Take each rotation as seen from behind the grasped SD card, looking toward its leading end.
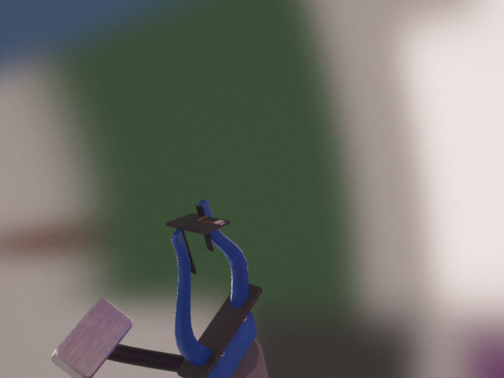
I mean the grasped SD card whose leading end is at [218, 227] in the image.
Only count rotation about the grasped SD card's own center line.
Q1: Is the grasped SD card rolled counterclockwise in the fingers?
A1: yes
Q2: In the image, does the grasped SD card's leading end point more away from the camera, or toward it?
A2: toward
